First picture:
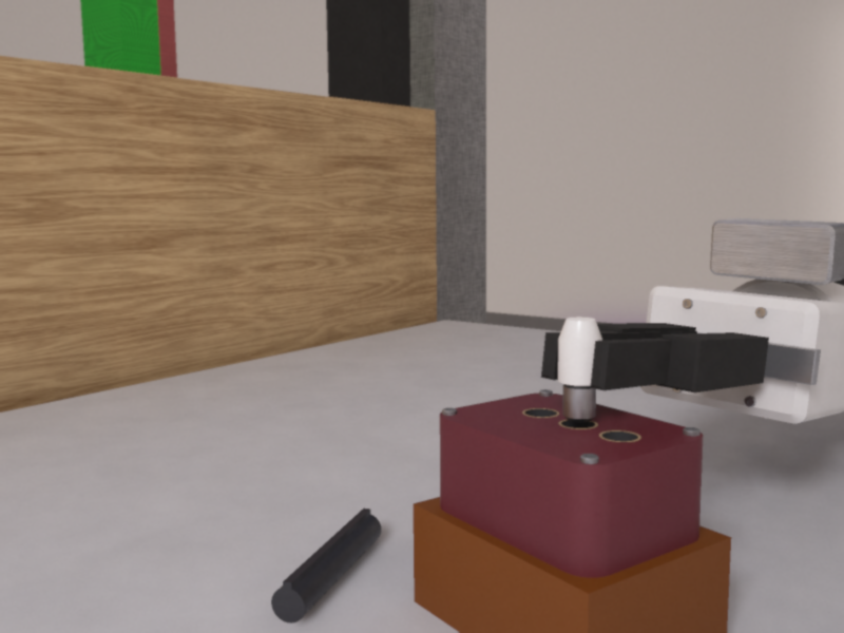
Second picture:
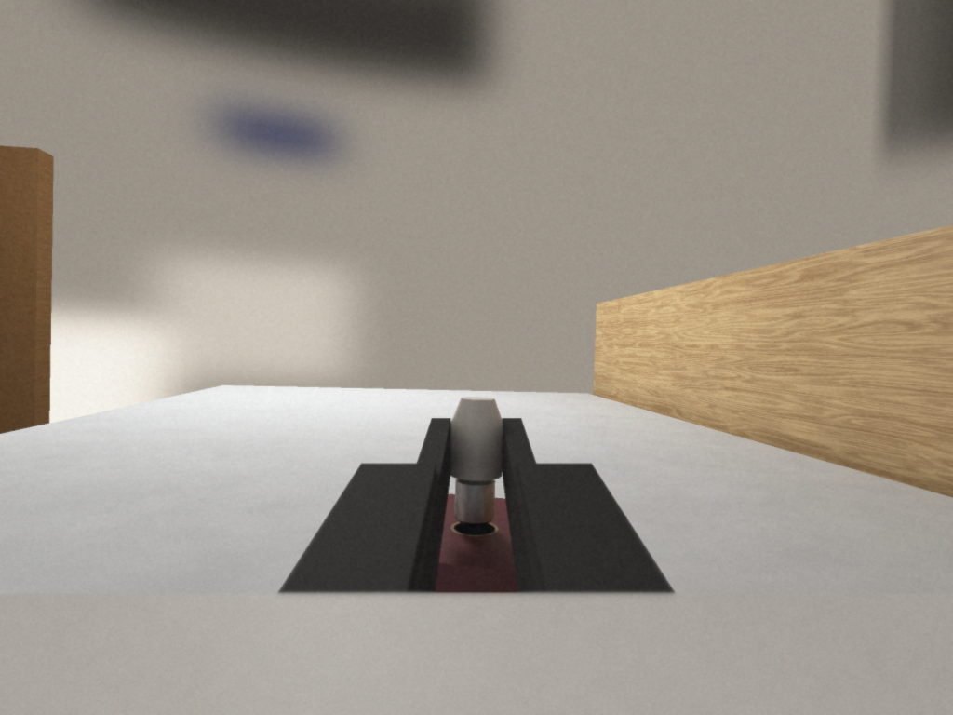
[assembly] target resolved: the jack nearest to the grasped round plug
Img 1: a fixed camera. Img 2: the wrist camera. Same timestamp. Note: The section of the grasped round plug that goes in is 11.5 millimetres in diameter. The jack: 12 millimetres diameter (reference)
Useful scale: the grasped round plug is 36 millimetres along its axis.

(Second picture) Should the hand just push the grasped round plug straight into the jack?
Yes. It's lined up and straight, so slide it straight in.
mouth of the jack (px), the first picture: (578, 424)
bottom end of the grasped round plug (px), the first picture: (579, 419)
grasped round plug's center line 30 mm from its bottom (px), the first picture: (580, 336)
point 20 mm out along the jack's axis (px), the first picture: (579, 368)
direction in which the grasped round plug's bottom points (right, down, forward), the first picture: [0.01, 0.99, 0.14]
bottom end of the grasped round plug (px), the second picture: (474, 522)
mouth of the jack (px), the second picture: (474, 528)
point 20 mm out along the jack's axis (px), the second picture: (476, 459)
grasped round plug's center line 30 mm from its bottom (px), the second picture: (477, 419)
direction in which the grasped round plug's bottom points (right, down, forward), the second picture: [-0.03, 1.00, 0.02]
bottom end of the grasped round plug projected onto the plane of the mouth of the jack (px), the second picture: (473, 528)
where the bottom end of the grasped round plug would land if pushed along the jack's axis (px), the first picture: (578, 424)
